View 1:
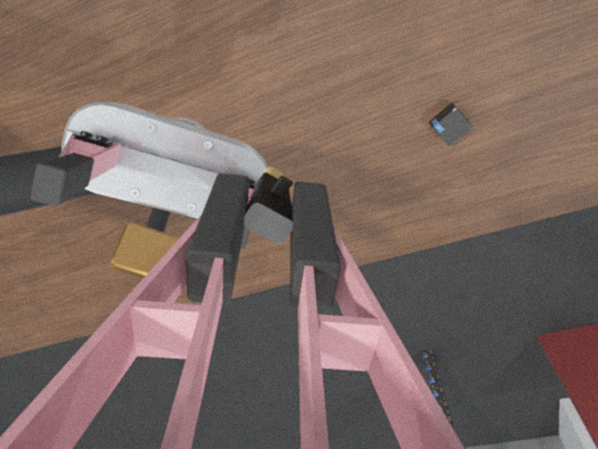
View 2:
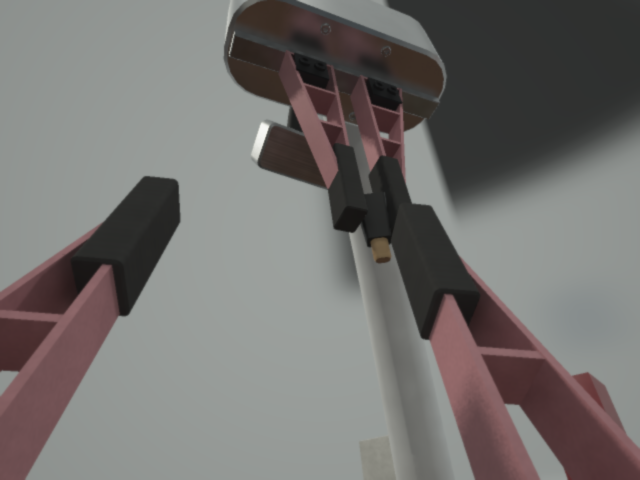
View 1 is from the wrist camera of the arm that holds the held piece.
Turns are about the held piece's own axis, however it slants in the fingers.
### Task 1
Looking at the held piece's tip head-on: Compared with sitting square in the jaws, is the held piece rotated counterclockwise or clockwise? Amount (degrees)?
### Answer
26.6° counterclockwise
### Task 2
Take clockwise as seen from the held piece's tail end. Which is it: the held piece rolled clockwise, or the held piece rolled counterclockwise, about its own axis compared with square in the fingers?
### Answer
clockwise
